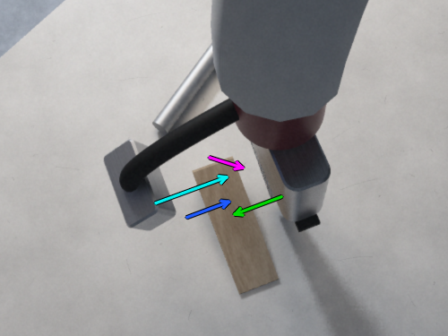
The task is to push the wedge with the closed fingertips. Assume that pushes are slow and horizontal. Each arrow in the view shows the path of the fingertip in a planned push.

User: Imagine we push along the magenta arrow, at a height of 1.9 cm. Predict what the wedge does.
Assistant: It slides, and turns clockwise by about 20° (seen from above).

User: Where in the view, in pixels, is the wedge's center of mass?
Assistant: (230, 212)

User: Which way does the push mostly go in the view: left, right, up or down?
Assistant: right
